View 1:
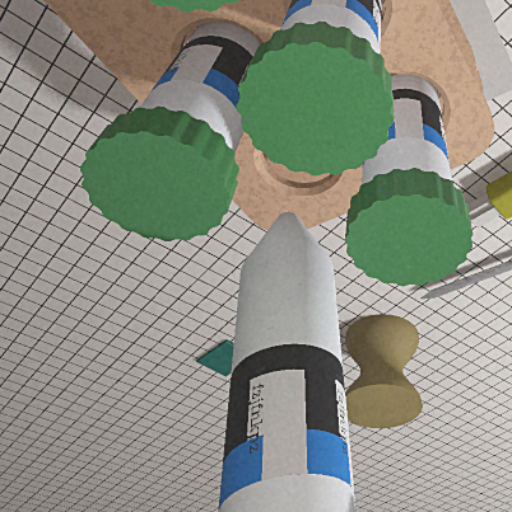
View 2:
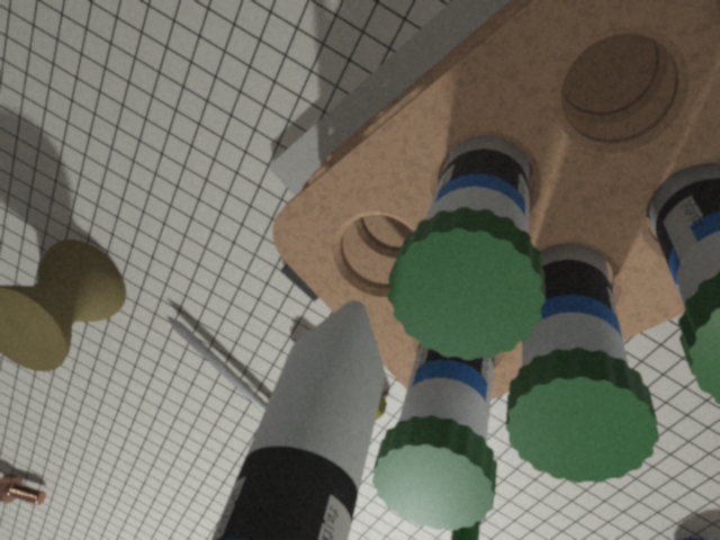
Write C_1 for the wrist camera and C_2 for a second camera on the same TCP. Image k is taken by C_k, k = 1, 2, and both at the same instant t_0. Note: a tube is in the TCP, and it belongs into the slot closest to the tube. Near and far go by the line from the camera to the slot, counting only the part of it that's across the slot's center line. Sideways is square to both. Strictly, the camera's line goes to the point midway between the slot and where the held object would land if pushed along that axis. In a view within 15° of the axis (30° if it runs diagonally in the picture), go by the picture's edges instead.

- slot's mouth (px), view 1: (299, 161)
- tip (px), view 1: (287, 219)
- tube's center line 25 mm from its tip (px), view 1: (287, 280)
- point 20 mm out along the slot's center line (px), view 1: (291, 197)
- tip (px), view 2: (355, 308)
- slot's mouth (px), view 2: (379, 255)
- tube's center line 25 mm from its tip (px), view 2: (333, 375)
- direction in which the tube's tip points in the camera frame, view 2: [0.21, -0.62, 0.76]
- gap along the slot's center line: 3.0 cm
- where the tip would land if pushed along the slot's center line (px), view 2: (379, 257)
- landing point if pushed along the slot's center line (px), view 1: (300, 161)
